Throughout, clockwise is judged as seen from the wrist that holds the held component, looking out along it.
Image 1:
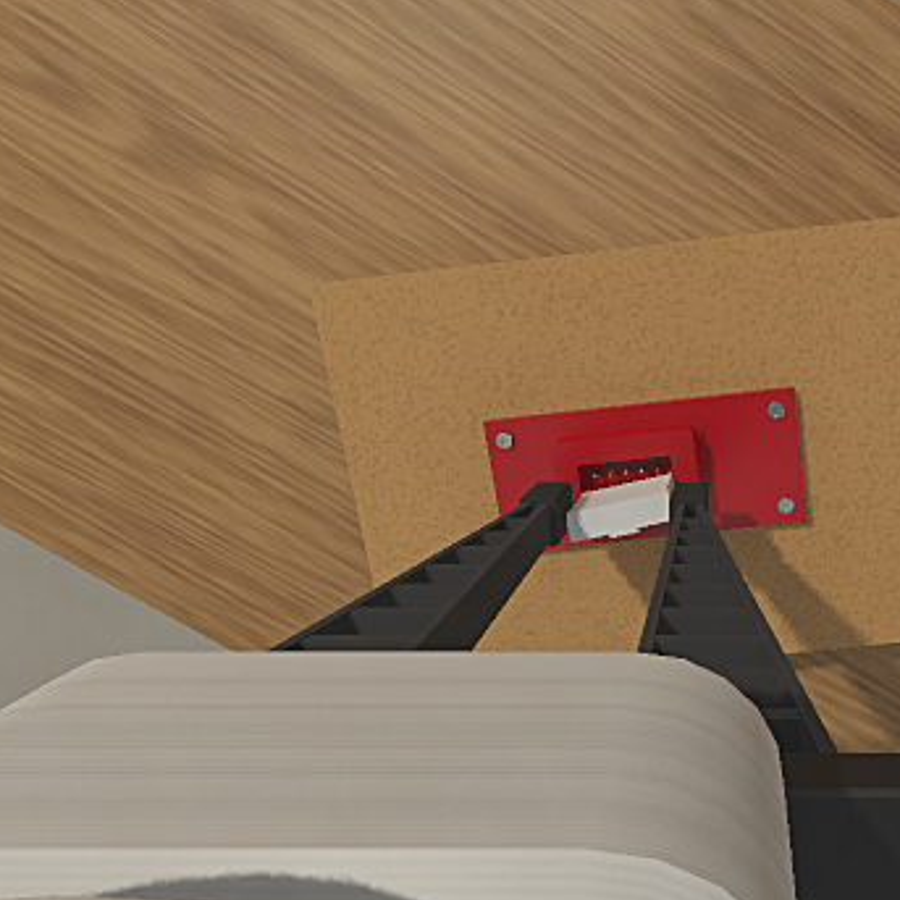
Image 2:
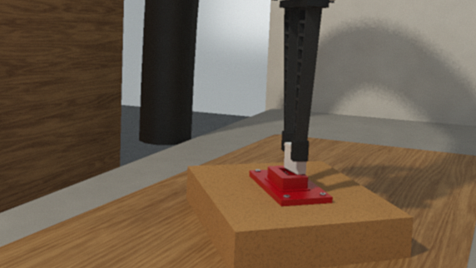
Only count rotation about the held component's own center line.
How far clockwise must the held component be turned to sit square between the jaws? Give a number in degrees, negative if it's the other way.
13
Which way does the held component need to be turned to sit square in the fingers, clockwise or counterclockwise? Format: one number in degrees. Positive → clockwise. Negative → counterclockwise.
13
